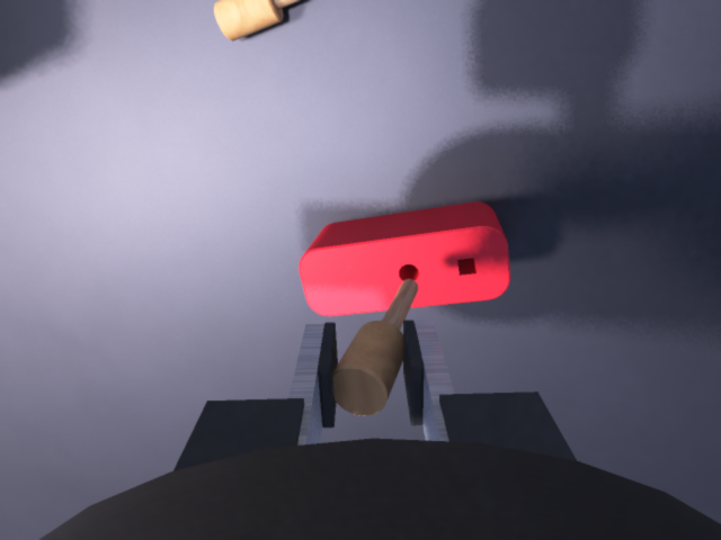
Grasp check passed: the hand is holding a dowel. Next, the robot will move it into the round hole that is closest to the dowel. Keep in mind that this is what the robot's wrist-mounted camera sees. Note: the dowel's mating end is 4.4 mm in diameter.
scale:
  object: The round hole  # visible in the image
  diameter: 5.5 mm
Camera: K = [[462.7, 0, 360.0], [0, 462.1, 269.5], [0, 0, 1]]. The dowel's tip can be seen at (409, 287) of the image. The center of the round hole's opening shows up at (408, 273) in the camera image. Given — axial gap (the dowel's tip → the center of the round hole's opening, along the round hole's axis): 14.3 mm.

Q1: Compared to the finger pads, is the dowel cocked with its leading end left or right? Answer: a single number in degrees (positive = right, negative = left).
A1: 17
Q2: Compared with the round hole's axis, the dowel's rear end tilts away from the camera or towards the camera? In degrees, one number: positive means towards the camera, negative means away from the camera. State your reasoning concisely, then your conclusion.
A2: If it were straight, the dowel would be seen about 25° from end-on
It's seen about 27° from end-on
Its rear end leans 27 - 25 = 2° away from the camera, so its leading end points towards the camera
=> -2
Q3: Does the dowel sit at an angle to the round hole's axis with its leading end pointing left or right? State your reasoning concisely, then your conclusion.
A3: Leading end at (409, 287)
30 mm back along its center line: (377, 351)
If it were straight, that would be at (401, 353)
The difference has a component of 24.4 px left
At about 5.32 px/mm, that's 24.4 / 5.32 = 4.6 mm
Its rear end leans asin(4.6 / 30) = 9° that way, so its leading end points right
=> Right
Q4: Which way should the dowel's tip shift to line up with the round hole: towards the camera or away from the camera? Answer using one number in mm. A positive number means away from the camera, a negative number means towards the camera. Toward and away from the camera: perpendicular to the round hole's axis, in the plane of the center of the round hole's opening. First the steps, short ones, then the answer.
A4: Leading end at (409, 287), round hole at (408, 273)
Gap along the axis ≈ 14.3 mm
Pushed straight in, it lands at (412, 265)
Its miss has a component of 8.3 px towards the camera
Scale that way ≈ 3.34 px/mm
Offset = 8.3 / 3.34 = 2.5 mm
=> 2.5
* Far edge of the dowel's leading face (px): (408, 295)
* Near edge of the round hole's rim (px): (410, 264)
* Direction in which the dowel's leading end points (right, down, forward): [0.30, -0.37, 0.88]
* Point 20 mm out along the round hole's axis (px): (404, 306)
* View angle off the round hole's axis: 23°
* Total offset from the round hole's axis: 2.6 mm
